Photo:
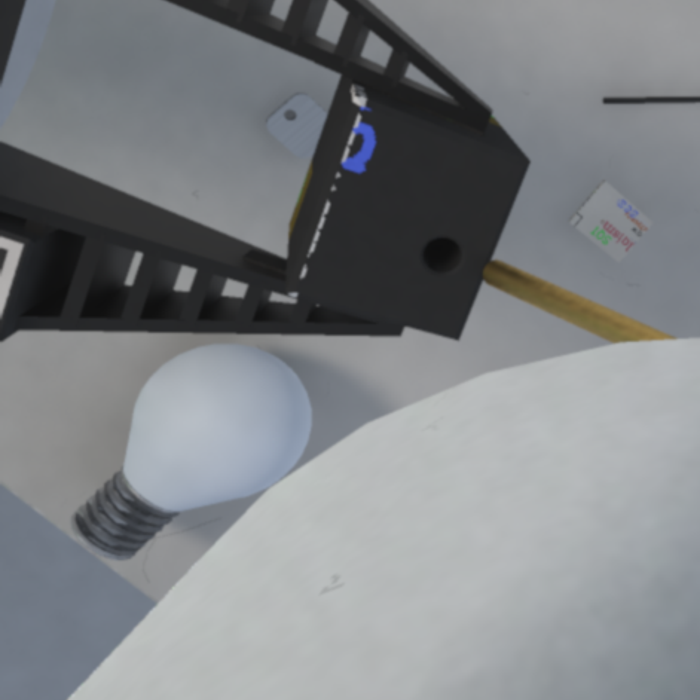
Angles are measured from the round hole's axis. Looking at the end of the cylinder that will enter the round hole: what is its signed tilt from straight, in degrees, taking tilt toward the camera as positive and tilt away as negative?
11°

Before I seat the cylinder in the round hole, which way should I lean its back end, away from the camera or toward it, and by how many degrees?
Toward the camera, by 11 degrees.

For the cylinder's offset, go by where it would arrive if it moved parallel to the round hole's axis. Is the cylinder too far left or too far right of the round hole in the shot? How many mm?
Right, 6 mm

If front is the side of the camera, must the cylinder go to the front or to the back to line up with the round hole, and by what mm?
To the front, 5 mm.

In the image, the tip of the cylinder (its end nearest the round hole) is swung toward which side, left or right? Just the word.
left

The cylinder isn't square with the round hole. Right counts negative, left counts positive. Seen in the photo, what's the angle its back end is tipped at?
-26°

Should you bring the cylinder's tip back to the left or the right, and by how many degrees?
The right, 26°
